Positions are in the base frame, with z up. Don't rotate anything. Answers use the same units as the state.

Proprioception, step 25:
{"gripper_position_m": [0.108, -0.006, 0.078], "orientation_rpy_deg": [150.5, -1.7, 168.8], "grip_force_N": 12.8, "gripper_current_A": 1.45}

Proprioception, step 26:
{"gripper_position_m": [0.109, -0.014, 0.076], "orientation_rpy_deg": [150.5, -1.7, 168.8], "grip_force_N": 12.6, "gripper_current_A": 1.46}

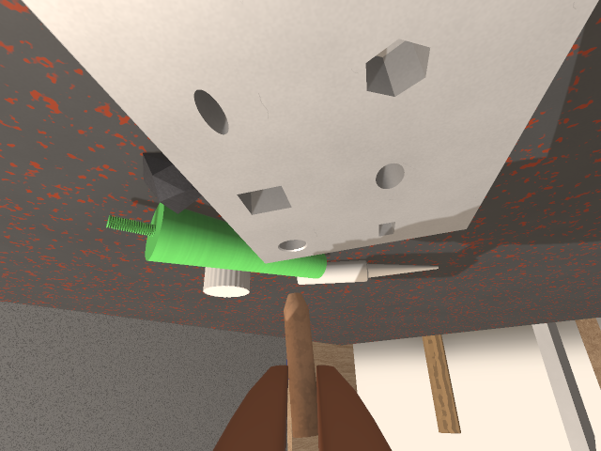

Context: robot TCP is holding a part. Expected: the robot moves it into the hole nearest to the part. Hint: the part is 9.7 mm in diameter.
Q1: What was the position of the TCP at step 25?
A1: [0.108, -0.006, 0.078]

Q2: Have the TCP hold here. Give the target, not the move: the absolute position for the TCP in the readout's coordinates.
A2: [0.109, -0.014, 0.076]
